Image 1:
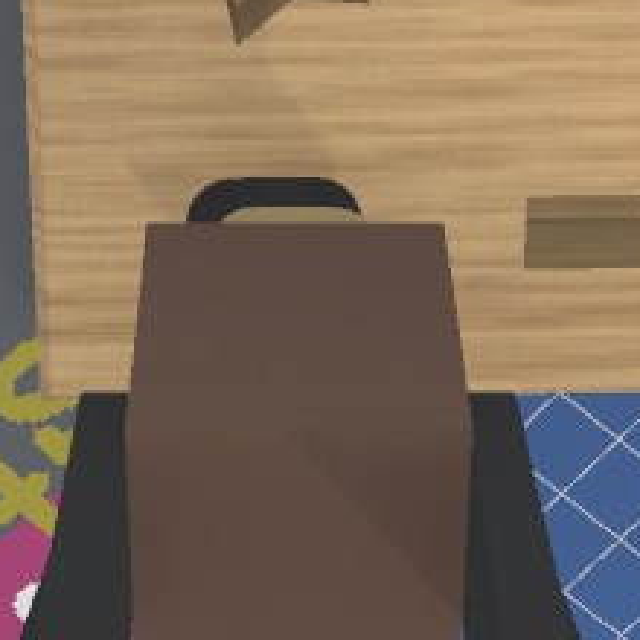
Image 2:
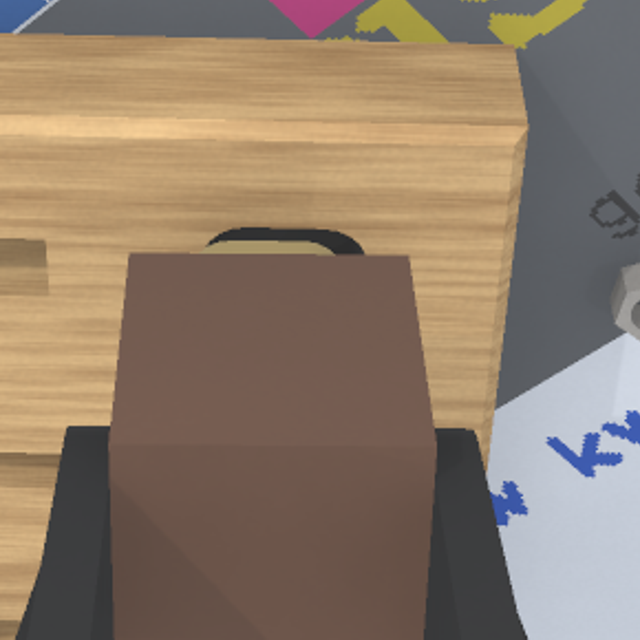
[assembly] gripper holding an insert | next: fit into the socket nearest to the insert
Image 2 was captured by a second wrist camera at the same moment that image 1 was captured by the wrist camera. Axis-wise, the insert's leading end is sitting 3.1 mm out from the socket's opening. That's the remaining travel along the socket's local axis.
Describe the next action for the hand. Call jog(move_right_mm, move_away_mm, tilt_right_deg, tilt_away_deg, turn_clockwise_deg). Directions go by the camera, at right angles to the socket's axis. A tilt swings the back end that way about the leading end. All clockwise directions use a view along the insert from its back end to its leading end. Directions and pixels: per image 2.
jog(2.1, 0.8, -1, 8, 0)
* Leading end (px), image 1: [293, 255]
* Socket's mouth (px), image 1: [274, 236]
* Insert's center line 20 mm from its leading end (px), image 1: [295, 369]
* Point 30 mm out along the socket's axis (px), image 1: [281, 375]
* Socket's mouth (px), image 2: [283, 274]
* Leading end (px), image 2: [266, 286]
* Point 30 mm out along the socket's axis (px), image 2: [281, 466]
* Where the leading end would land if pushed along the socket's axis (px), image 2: [266, 268]
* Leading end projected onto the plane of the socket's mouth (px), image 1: [292, 242]
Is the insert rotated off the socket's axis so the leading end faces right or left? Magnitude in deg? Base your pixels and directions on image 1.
2° right
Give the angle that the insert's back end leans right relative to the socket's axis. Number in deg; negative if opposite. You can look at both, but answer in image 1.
-2
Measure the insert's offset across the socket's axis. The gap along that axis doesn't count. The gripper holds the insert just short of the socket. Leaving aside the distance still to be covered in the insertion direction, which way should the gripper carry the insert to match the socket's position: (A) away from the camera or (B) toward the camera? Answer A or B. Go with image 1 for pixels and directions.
B
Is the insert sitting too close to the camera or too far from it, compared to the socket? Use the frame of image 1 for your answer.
Too far
